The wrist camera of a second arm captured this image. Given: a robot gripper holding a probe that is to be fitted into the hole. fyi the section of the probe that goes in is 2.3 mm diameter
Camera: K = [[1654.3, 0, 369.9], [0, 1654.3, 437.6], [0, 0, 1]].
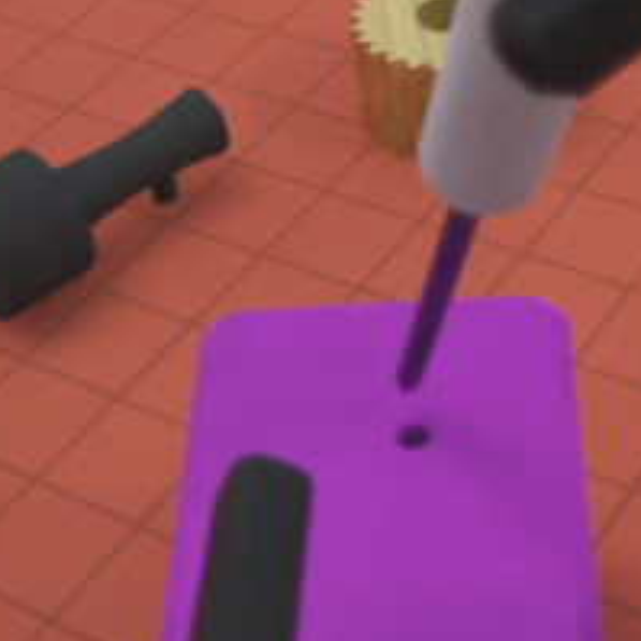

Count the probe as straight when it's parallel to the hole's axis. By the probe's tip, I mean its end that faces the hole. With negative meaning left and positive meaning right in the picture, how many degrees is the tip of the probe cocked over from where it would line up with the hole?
-9.7°
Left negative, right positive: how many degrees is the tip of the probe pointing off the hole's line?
-9.7°
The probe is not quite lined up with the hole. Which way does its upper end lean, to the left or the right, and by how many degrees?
To the right, 9.7°
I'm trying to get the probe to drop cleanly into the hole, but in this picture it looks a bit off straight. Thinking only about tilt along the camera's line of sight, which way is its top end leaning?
Toward the camera
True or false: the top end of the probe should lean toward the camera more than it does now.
False
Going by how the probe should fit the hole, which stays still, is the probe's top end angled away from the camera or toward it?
The top end is angled 24.3 degrees toward the camera.
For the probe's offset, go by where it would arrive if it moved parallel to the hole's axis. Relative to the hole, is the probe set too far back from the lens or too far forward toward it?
Too far back from the lens, 3.4 mm.
